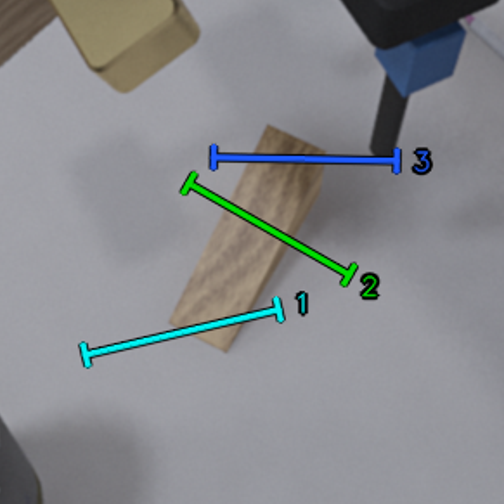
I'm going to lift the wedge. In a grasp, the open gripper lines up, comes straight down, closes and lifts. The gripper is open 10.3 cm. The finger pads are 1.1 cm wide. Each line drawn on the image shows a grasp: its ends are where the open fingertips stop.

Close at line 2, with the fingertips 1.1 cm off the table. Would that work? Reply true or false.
true
